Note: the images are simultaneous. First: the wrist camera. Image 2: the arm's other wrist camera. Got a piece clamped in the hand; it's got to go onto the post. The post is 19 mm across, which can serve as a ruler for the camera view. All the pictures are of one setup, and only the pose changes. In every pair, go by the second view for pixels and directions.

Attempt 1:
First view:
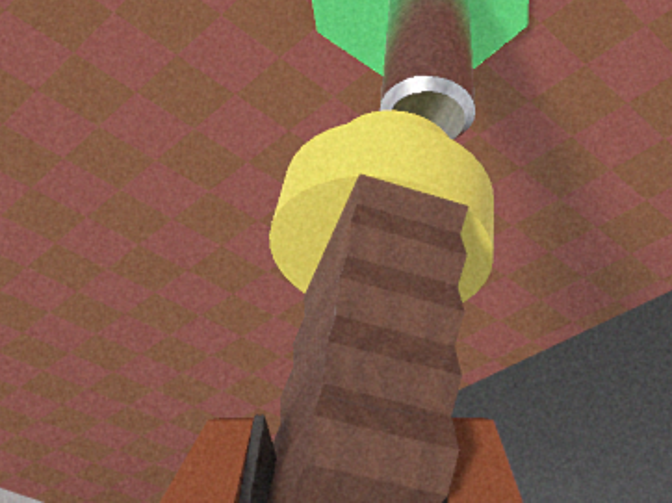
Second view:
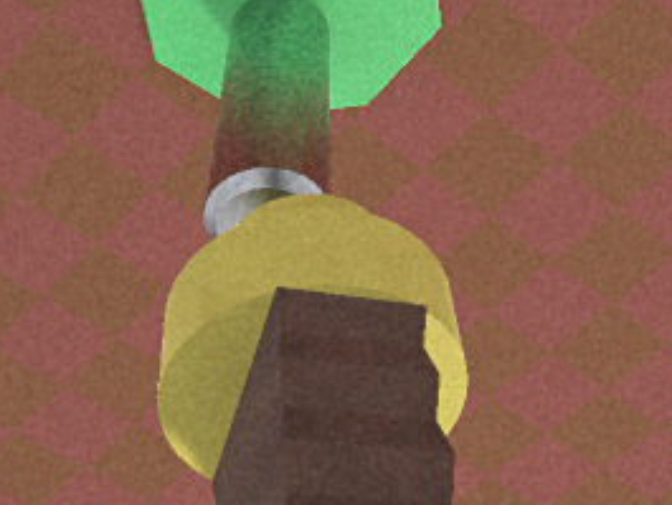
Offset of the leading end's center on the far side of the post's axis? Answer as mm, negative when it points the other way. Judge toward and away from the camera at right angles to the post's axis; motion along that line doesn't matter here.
-2.5
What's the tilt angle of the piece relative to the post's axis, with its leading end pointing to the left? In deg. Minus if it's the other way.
4
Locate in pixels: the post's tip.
[267, 227]

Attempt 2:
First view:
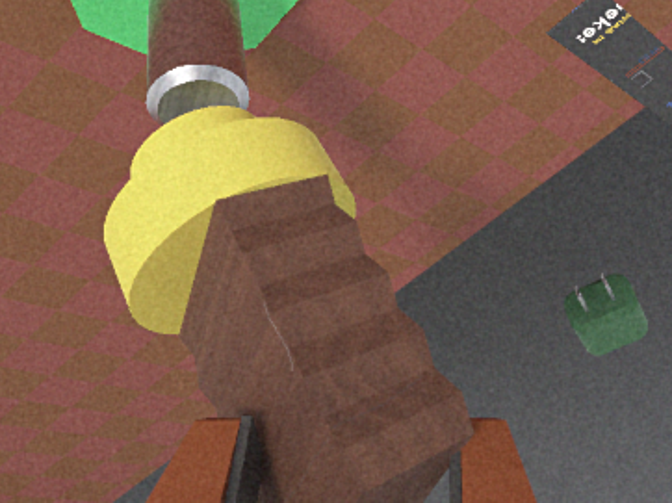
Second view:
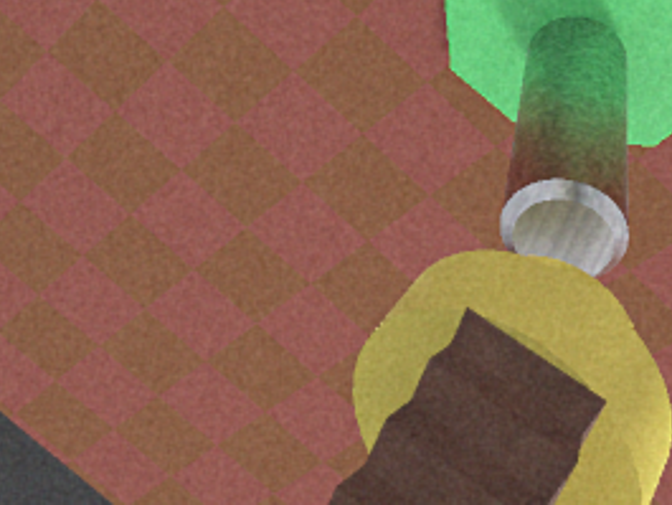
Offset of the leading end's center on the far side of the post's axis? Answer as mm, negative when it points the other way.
3.4
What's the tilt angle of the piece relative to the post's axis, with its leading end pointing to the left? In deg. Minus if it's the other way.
-18
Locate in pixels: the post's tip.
[562, 240]

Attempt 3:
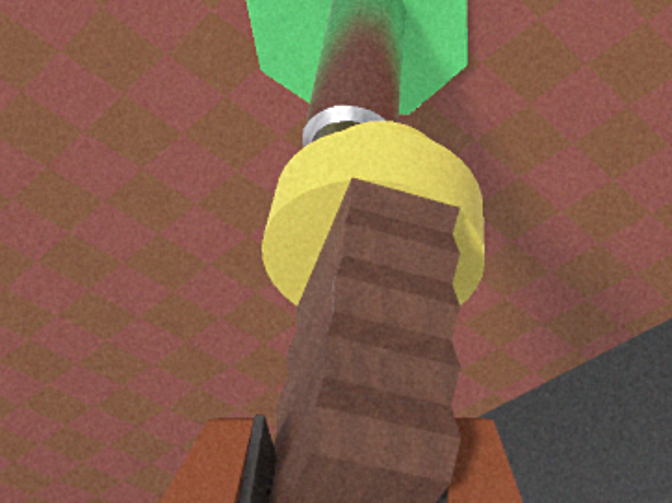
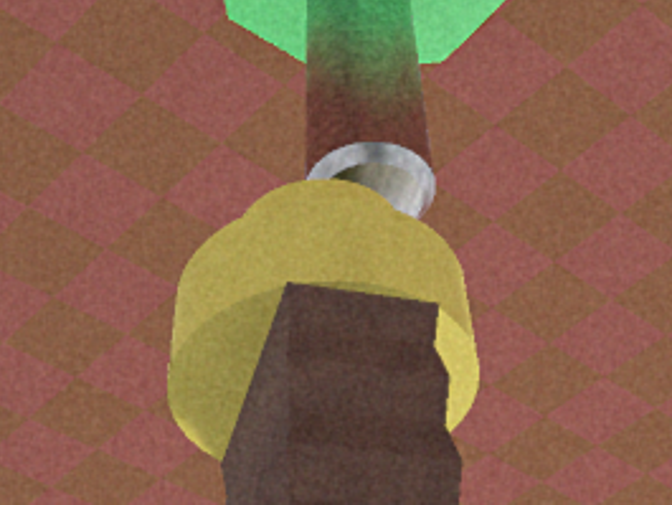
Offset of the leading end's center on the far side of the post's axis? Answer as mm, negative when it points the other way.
0.9
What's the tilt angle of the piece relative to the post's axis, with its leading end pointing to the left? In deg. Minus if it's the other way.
1
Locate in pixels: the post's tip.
[370, 201]

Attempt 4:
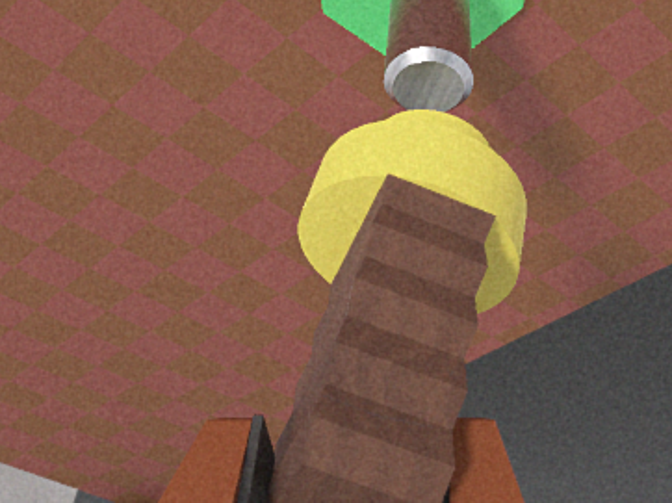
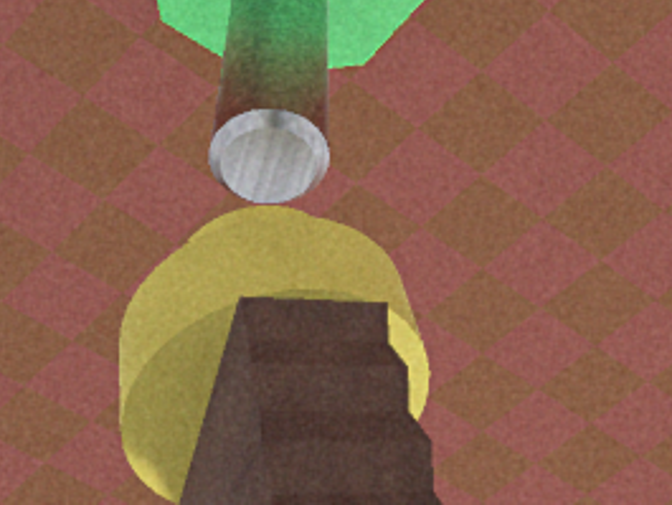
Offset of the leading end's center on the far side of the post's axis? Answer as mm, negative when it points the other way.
1.5
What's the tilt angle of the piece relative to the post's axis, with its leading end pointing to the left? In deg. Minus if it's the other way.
10
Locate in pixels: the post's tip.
[268, 166]

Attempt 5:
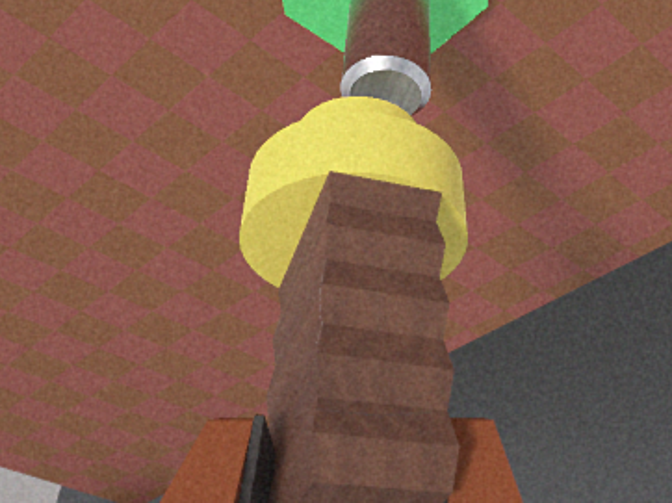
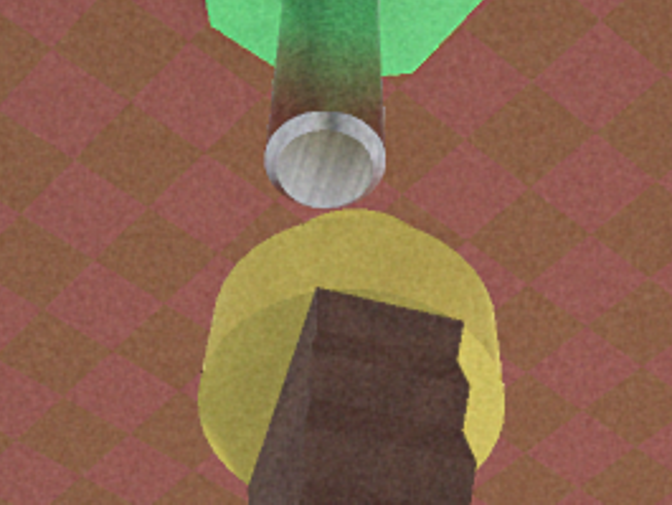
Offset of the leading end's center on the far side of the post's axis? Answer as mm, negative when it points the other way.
4.8
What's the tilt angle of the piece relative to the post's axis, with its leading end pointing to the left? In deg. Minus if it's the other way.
-2
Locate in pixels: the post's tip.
[325, 169]
